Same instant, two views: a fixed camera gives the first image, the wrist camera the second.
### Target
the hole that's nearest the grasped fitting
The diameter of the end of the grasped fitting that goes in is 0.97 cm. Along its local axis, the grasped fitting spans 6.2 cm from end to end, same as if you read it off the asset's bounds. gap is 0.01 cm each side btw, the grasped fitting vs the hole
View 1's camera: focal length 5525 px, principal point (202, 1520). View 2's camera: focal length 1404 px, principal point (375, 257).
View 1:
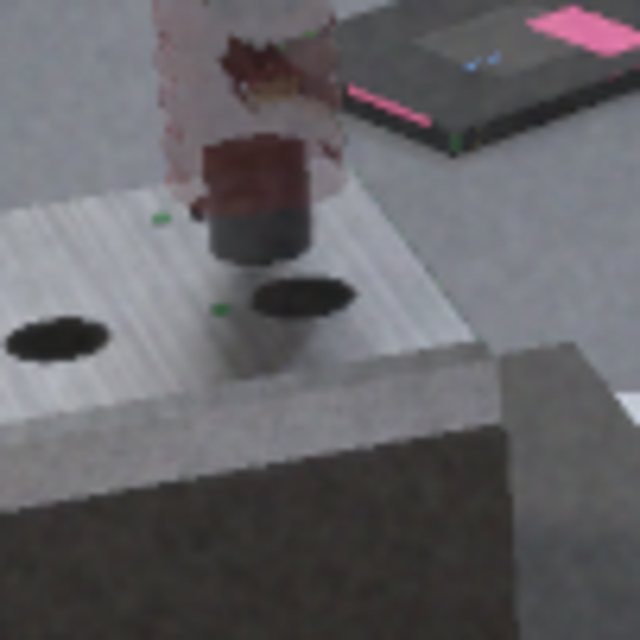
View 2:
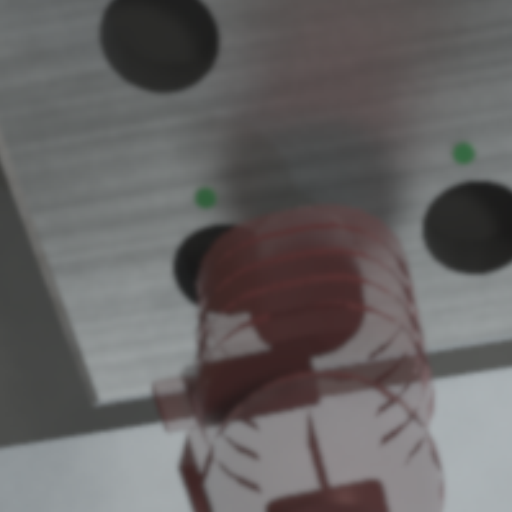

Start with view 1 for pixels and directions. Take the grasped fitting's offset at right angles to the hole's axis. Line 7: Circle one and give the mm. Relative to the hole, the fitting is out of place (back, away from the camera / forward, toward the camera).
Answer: Back, away from the camera, 7 mm
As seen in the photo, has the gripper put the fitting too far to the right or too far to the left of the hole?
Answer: It has put it too far to the left.
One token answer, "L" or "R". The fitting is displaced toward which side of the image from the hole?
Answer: L
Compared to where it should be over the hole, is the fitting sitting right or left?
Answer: left
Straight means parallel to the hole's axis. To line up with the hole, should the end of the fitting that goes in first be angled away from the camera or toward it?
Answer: away
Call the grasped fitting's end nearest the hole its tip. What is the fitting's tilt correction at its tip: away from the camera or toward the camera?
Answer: The tip needs 5° away from the camera.
